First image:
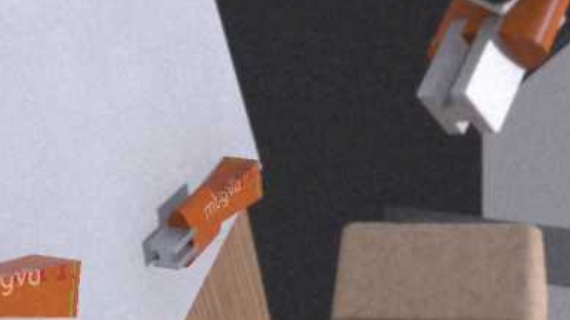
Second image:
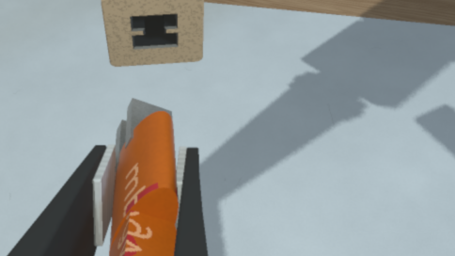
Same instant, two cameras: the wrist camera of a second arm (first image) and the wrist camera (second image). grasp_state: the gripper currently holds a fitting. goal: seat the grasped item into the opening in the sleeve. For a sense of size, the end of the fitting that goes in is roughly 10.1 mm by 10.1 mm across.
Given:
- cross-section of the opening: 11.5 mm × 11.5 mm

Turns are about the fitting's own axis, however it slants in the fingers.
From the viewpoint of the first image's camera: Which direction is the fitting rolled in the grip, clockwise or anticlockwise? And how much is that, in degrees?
anticlockwise, 24°
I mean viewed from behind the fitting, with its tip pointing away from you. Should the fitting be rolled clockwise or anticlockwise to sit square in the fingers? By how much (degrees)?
anticlockwise, 24°
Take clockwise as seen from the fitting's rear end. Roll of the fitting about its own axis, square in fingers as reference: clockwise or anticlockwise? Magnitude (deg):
clockwise, 24°
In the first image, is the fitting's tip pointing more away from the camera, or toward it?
toward
